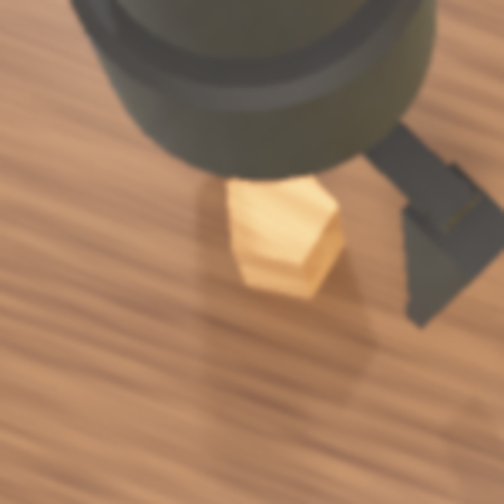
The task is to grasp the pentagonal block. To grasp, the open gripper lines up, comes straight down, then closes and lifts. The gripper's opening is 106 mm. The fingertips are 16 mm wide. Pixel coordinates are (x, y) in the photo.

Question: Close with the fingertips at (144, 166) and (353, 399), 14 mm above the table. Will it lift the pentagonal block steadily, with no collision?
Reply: No.
